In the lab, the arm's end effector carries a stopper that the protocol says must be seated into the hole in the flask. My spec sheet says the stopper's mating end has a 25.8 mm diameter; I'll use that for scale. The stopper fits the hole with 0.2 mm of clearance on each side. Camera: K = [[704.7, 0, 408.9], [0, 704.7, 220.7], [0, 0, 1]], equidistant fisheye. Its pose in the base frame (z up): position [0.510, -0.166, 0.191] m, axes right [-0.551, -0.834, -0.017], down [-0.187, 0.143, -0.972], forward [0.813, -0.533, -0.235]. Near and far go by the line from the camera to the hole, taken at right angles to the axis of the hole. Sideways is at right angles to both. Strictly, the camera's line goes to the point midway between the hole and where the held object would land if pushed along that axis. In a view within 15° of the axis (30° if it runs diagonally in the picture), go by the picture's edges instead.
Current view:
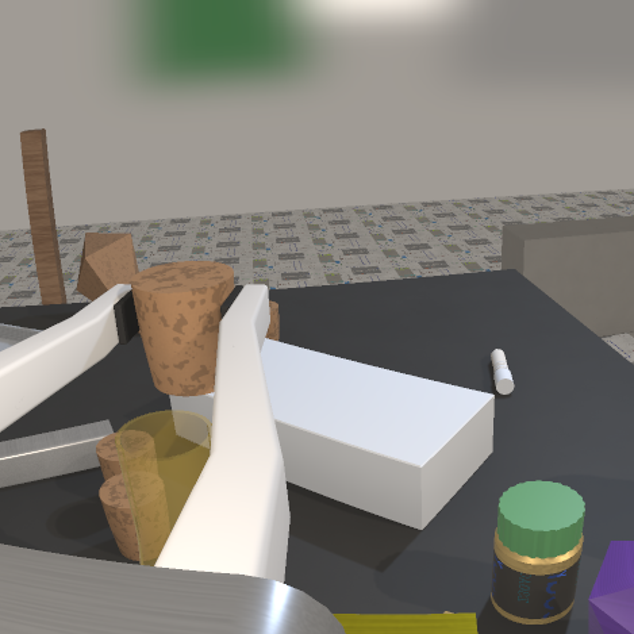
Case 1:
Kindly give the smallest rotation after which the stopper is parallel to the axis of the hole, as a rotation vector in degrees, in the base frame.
[0, 0, 0]
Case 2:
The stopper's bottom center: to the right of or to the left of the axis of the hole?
Right
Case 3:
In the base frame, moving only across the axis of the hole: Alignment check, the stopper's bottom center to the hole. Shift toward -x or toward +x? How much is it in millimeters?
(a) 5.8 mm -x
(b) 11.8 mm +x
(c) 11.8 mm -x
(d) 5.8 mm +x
d
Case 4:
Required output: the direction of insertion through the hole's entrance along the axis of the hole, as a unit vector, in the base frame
[0.00, 0.00, -1.00]
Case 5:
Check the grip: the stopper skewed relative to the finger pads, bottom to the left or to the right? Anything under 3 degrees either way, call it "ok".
ok
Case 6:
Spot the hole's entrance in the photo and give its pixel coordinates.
[164, 434]
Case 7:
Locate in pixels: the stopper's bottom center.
[194, 377]
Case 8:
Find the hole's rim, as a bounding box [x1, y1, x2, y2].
[119, 412, 208, 458]
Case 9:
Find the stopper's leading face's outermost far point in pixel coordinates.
[191, 360]
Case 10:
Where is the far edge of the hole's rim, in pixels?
[161, 413]
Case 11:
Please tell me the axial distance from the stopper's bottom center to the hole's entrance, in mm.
18.2 mm
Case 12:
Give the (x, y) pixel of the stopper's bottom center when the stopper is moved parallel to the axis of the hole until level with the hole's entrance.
[203, 434]
